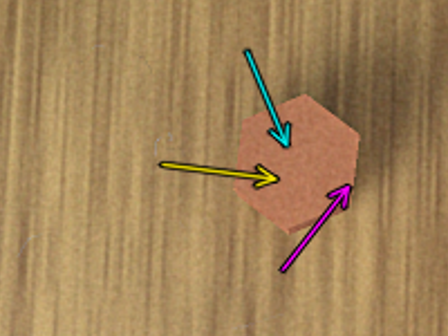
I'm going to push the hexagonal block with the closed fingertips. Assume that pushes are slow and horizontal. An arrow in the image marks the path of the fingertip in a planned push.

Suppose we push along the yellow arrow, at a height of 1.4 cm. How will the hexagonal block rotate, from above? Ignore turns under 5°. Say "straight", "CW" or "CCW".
CCW
